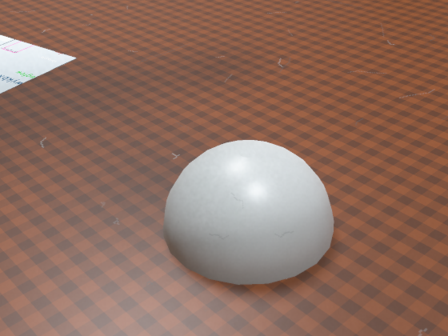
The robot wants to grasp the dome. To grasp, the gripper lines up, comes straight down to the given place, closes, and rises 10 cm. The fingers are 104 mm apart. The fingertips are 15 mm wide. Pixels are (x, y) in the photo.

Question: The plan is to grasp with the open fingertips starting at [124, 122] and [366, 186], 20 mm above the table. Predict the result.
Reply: It slips out of the fingers as they lift.
